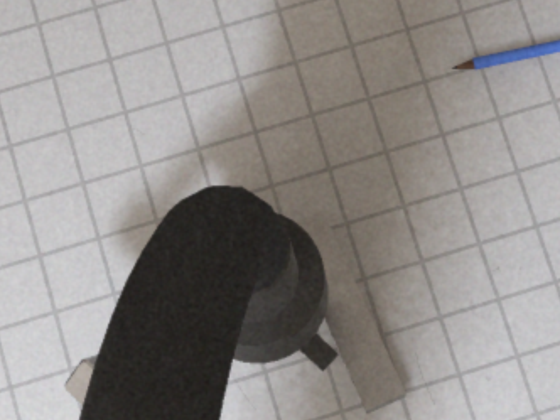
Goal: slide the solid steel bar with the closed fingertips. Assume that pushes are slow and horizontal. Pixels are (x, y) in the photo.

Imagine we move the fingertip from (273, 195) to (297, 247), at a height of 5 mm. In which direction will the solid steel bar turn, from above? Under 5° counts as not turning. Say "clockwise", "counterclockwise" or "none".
none
